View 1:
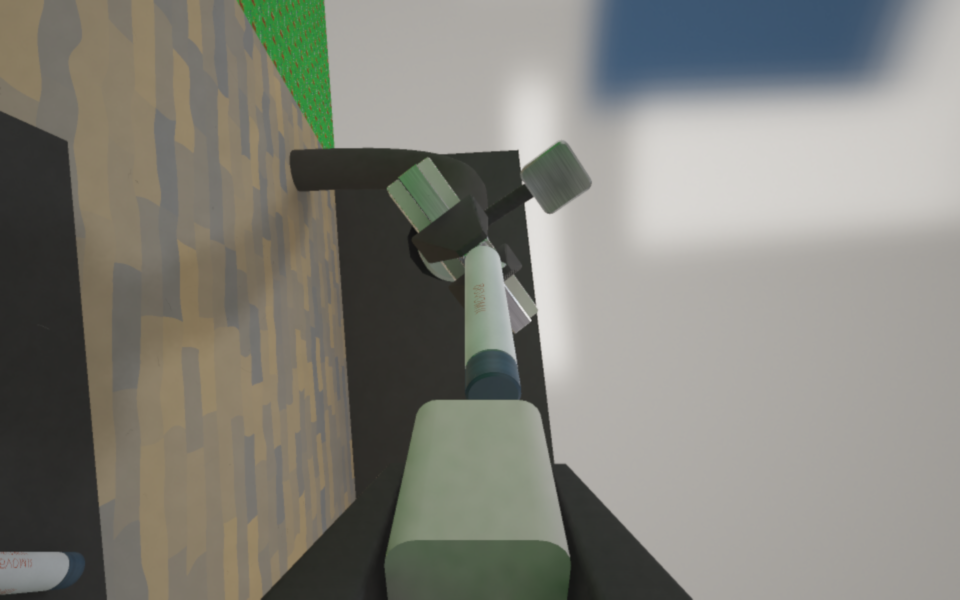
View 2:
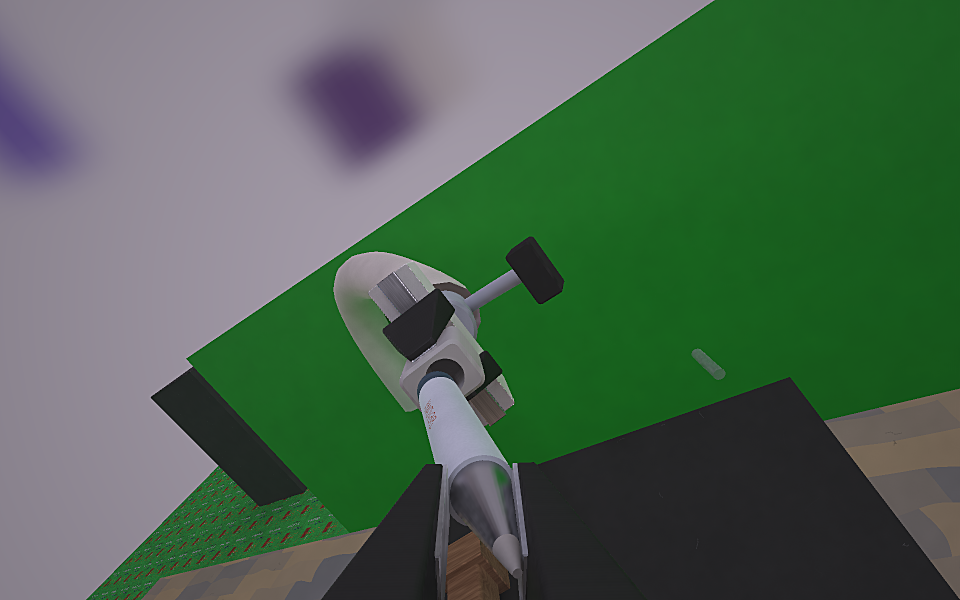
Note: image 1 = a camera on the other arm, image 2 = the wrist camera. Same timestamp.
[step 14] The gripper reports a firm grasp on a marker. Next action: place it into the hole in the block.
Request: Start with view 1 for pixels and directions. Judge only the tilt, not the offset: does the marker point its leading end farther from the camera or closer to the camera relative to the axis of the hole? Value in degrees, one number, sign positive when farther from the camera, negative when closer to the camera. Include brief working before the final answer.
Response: Leading end at (493, 396)
50 mm back along its center line: (486, 313)
If it were straight, that would be at (490, 329)
The difference has a component of 16.1 px closer to the camera
At about 2.15 px/mm, that's 16.1 / 2.15 = 7.5 mm
Its tail end leans asin(7.5 / 50) = 9° that way, so its leading end points farther from the camera
=> 9

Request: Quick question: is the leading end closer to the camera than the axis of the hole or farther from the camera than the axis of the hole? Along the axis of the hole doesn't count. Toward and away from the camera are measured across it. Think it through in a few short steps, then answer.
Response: View 1: leading end at (493, 396), hole at (479, 452)
View 2: leading end at (436, 390), hole at (445, 377)
Let g be the gap along the axis, d the offset away from view 1's camera, and s the offset to the right in view 1
s ≈ 4.3 mm
In view 1 it looks 17.4 mm out along the axis: 0.65 g - 0.76 d + 0.02 s = 17.4
In view 2 it looks 5.7 mm out along the axis: 0.29 g + 0.58 d - 0.76 s = 5.7
Solving: g = 28.2 mm, d = 1.4 mm
=> Farther

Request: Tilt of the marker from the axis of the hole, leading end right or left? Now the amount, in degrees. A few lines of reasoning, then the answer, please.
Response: Leading end at (493, 396)
50 mm back along its center line: (486, 313)
If it were straight, that would be at (490, 329)
The difference has a component of 3.0 px left
At about 2.36 px/mm, that's 3.0 / 2.36 = 1.3 mm
Its tail end leans asin(1.3 / 50) = 1° that way, so its leading end points right
=> 1° right

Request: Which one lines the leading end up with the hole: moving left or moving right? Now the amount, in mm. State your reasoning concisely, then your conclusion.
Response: Leading end at (493, 396), hole at (479, 452)
Gap along the axis ≈ 28.3 mm
Pushed straight in, it lands at (496, 457)
Its miss has a component of 16.3 px right
Scale that way ≈ 3.8 px/mm
Offset = 16.3 / 3.8 = 4.3 mm
=> 4.3 mm left

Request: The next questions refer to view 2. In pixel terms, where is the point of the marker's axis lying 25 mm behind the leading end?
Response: (443, 405)

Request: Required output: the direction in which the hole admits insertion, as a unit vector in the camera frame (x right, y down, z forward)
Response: [-0.07, -0.12, 0.99]

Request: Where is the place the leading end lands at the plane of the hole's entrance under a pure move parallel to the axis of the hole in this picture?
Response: (438, 373)
